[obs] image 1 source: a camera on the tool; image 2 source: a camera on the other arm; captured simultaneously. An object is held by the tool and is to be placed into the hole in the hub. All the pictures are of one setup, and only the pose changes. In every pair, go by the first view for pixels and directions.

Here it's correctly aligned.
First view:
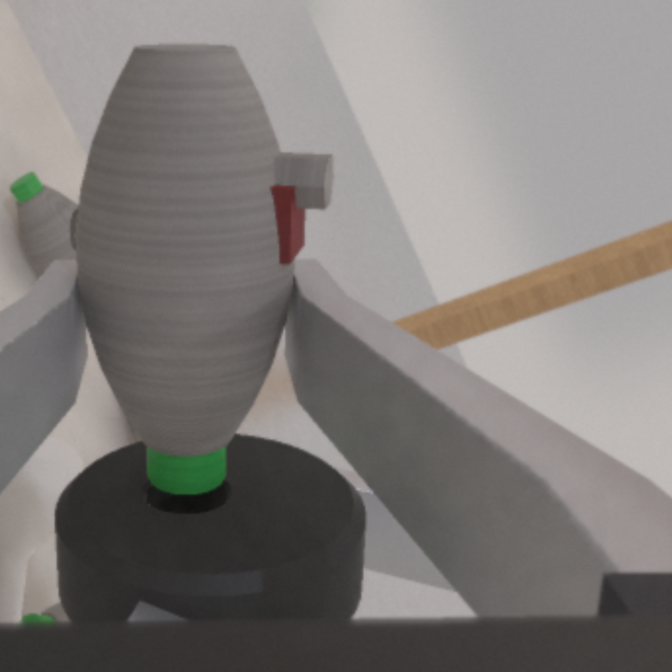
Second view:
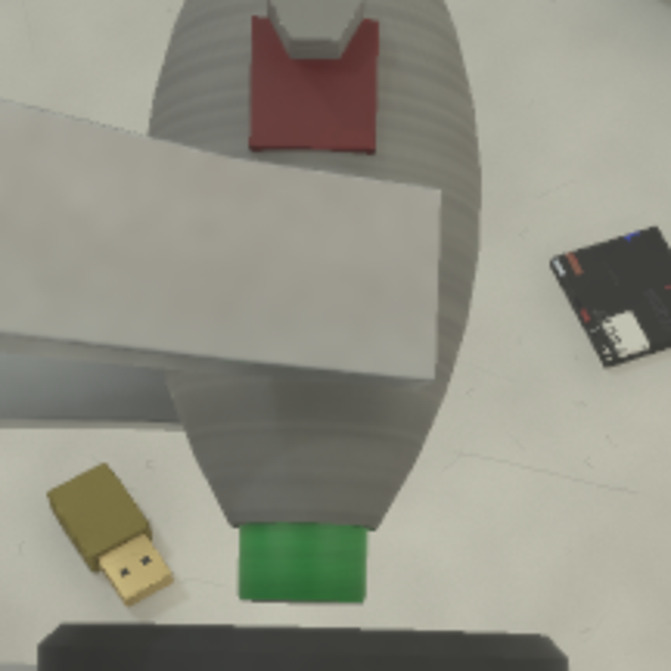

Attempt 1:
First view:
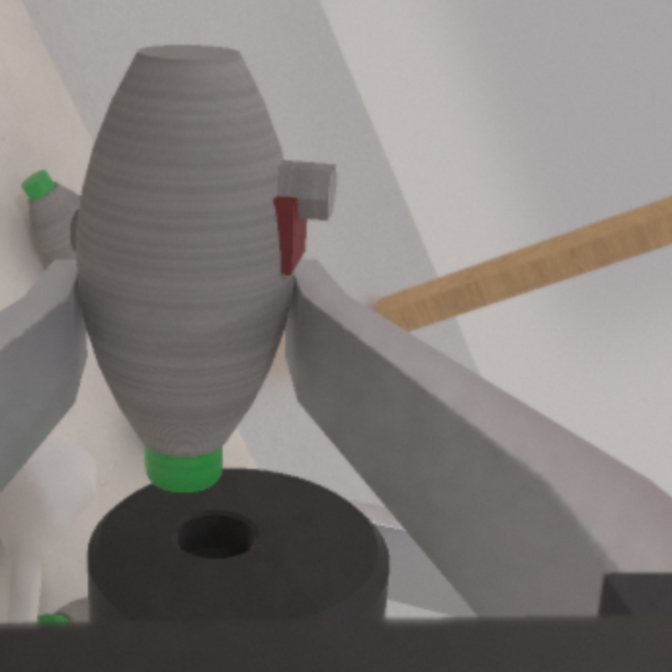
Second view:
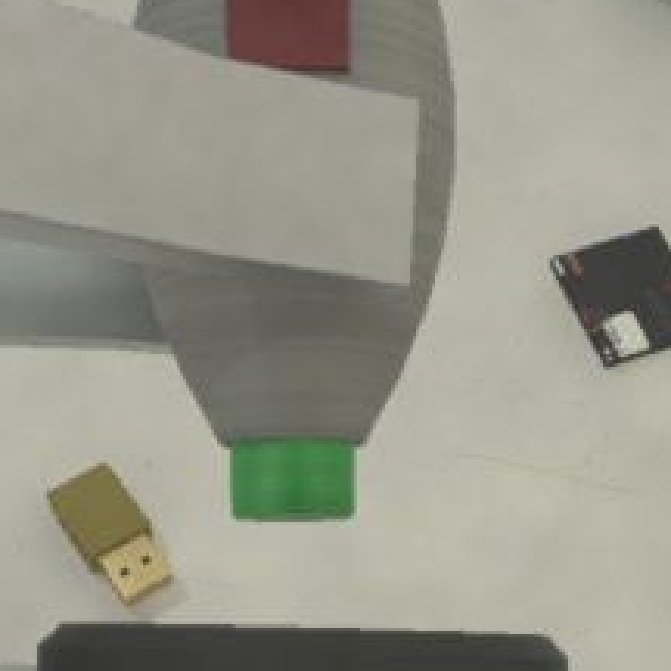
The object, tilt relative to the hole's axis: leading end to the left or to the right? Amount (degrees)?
1° left
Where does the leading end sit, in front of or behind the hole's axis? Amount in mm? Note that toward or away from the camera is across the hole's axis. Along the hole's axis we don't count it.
0.4 mm behind
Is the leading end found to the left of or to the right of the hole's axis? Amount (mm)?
5.7 mm left
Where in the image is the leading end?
[183, 472]

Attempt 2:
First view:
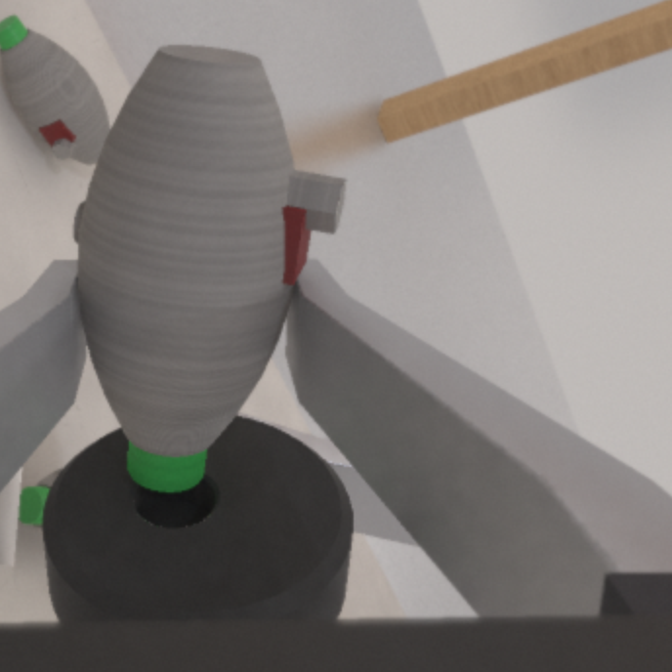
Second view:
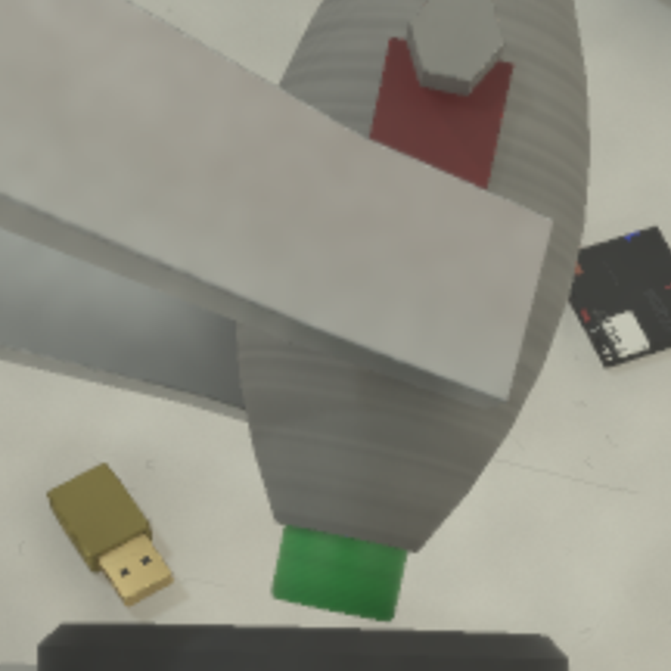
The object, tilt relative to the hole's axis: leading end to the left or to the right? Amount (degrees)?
6° left
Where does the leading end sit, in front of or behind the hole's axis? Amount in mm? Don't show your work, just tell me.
3.8 mm behind
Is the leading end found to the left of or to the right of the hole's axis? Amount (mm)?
1.6 mm left
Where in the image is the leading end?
[165, 471]
